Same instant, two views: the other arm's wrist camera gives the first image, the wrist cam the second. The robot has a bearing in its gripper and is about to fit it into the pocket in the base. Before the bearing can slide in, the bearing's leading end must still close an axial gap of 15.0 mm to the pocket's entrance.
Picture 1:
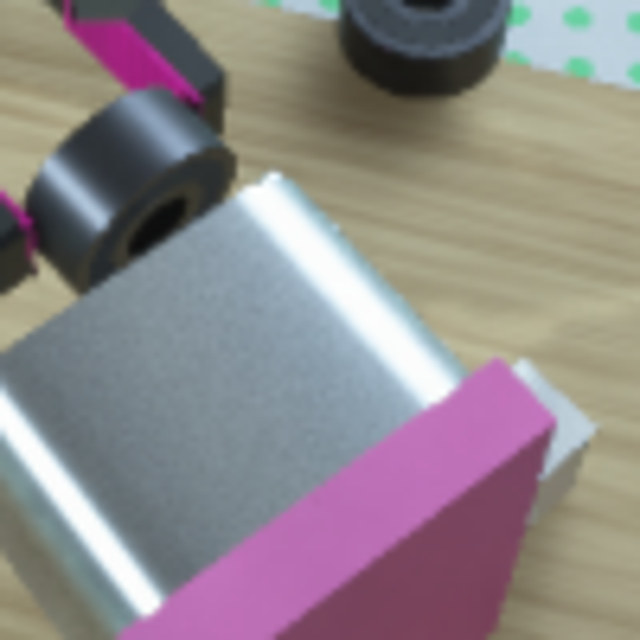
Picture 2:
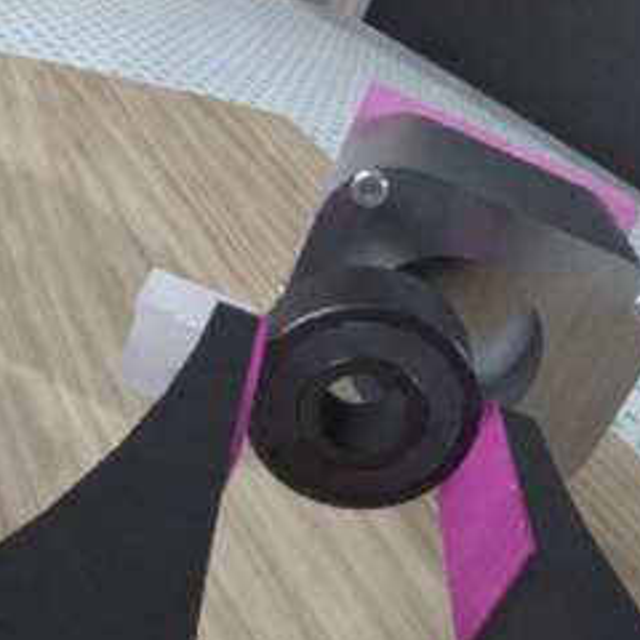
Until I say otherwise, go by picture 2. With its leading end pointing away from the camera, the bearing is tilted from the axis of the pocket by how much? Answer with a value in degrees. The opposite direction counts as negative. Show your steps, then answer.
If it were straight, the bearing would be seen about 29° from end-on
It's seen about 27° from end-on
Its rear end leans 29 - 27 = 2° closer to the camera, so its leading end points farther from the camera
So: 2

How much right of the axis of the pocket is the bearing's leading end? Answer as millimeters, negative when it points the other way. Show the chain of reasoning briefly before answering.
Leading end at (361, 367), pocket at (443, 349)
Gap along the axis ≈ 15.0 mm
Pushed straight in, it lands at (369, 321)
Its miss has a component of 75.9 px left
Scale that way ≈ 6.43 px/mm
Offset = 75.9 / 6.43 = 11.8 mm
So: -11.8

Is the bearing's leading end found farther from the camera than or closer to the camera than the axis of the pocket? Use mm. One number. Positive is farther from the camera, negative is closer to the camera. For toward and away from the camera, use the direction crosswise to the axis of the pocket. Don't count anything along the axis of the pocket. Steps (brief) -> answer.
Picture 2: leading end at (361, 367), pocket at (443, 349)
Picture 1: leading end at (157, 226), pocket at (149, 347)
Let g be the gap along the axis, d the offset away from picture 2's camera, and s the offset to the right in picture 2
s ≈ -11.8 mm
In picture 2 it looks 2.2 mm out along the axis: 0.46 g + 0.89 d + 0.08 s = 2.2
In picture 1 it looks 12.5 mm out along the axis: 0.92 g - 0.31 d + 0.23 s = 12.5
Solving: g = 15.1 mm, d = -4.3 mm
So: -4.3

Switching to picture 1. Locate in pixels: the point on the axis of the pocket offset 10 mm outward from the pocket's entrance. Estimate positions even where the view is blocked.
(107, 296)

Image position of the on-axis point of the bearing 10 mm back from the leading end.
(113, 180)

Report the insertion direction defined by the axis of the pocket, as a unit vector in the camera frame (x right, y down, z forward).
[0.60, 0.63, -0.50]

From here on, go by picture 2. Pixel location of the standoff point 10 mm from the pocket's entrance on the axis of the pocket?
(443, 380)

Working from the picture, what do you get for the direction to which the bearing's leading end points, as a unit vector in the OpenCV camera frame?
[0.00, -0.28, 0.96]

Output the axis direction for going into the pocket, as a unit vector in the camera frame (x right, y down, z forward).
[0.08, -0.29, 0.95]

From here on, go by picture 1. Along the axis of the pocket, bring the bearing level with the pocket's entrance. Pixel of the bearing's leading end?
(221, 300)

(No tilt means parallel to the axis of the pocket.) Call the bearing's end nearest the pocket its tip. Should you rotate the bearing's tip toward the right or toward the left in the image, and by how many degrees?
Toward the left, 3°
